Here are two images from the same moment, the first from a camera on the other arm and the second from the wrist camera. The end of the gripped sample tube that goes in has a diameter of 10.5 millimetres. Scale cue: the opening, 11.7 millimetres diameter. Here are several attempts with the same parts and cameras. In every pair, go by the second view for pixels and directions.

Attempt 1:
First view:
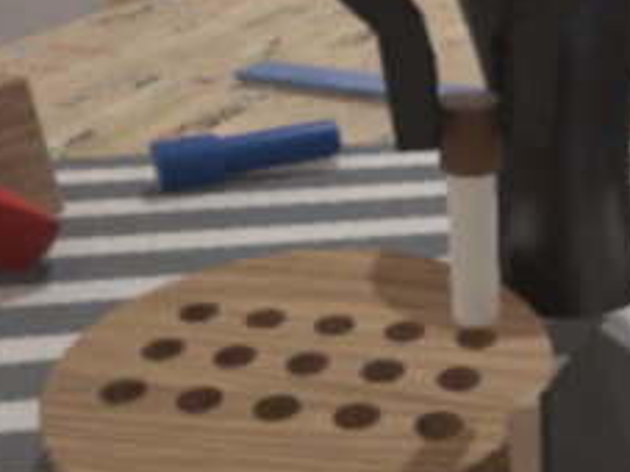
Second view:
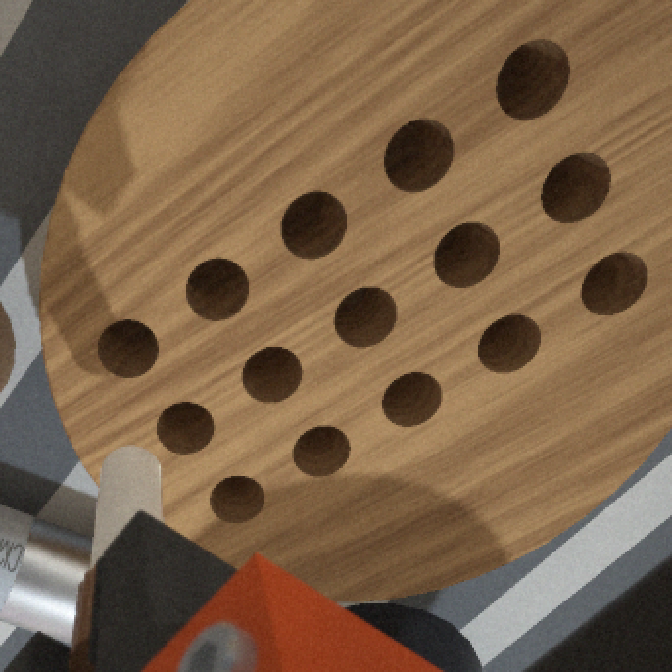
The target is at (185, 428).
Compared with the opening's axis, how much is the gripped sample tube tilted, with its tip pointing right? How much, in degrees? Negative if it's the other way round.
0
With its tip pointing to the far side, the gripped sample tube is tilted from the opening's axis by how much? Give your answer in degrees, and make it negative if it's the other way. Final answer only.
0
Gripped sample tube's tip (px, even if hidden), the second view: (131, 470)
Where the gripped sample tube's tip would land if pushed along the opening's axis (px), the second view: (133, 415)

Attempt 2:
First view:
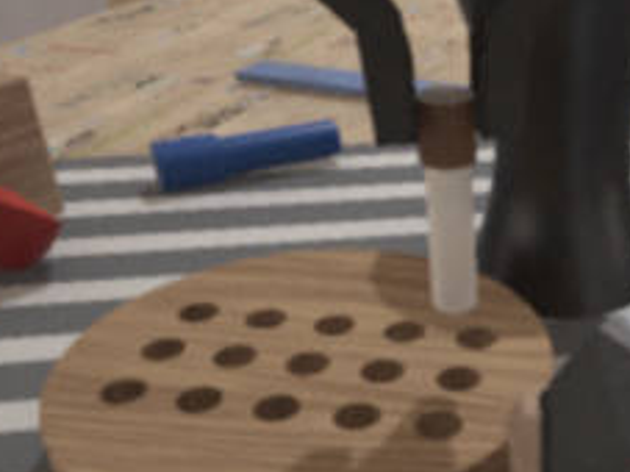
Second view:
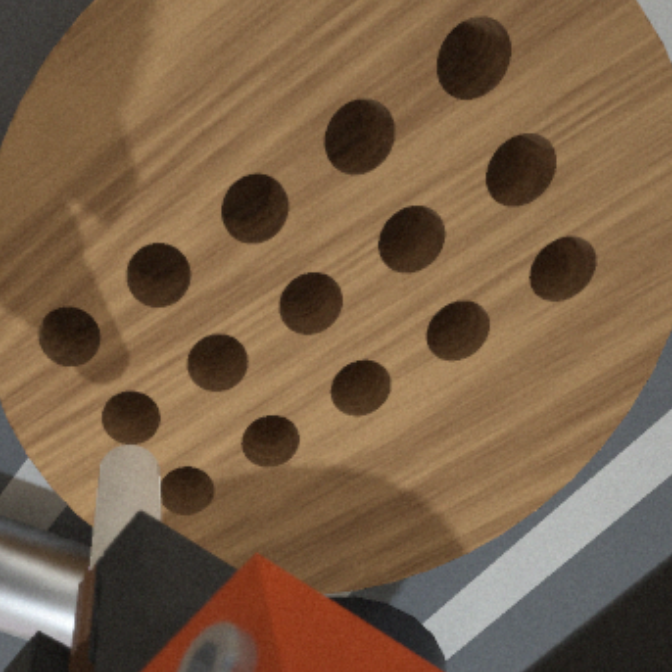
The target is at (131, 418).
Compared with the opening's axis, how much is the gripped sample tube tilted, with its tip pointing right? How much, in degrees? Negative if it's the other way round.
0
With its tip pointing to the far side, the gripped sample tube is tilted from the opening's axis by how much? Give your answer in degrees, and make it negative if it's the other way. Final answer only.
0
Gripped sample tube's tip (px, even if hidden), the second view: (129, 469)
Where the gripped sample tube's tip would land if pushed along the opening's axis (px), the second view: (131, 418)
